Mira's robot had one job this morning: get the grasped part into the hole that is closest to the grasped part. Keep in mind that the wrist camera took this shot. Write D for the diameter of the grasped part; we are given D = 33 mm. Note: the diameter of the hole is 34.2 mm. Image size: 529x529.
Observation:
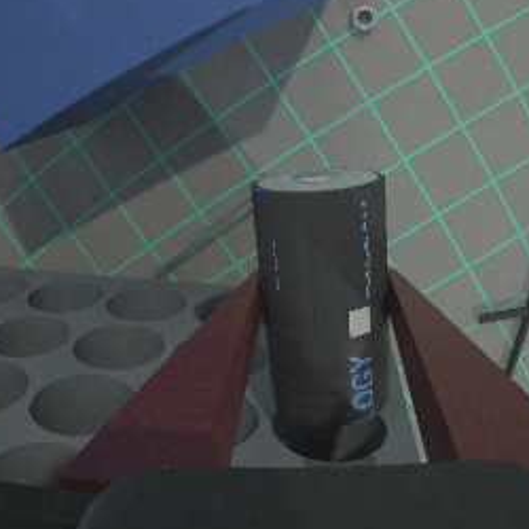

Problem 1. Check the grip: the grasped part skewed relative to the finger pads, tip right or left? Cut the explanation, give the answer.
Right
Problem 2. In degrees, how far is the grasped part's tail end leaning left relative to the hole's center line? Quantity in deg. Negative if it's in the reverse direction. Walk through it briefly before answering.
Tip at (332, 394)
50 mm back along its center line: (320, 221)
If it were straight, that would be at (348, 223)
The difference has a component of 28.0 px left
At about 4.02 px/mm, that's 28.0 / 4.02 = 7.0 mm
Its tail end leans asin(7.0 / 50) = 8° that way, so its tip points right
So: 8
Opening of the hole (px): (329, 425)
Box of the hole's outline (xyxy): [271, 394, 387, 462]
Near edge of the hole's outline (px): (326, 461)
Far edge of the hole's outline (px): (332, 394)
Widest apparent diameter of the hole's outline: 115 px
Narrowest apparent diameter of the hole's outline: 67 px
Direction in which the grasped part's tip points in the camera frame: [0.05, 0.95, 0.30]
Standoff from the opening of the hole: 12.2 mm
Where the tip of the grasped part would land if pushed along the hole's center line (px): (328, 429)
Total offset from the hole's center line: 1.8 mm
